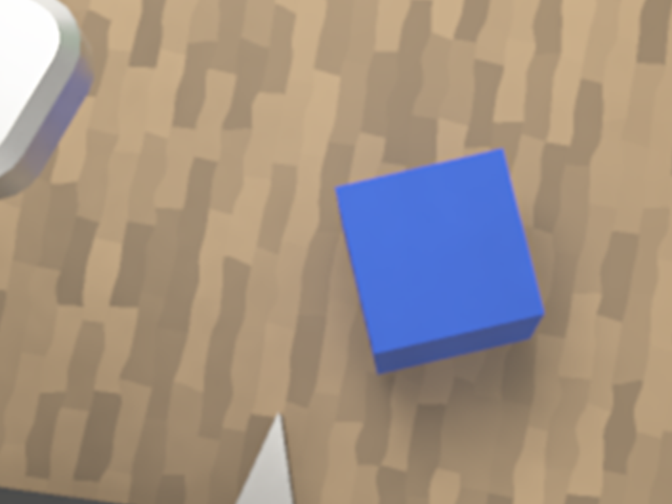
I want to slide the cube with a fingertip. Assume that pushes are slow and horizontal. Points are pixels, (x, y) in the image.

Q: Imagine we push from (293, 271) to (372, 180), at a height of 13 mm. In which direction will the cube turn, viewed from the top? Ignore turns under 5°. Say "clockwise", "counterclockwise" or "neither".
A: clockwise
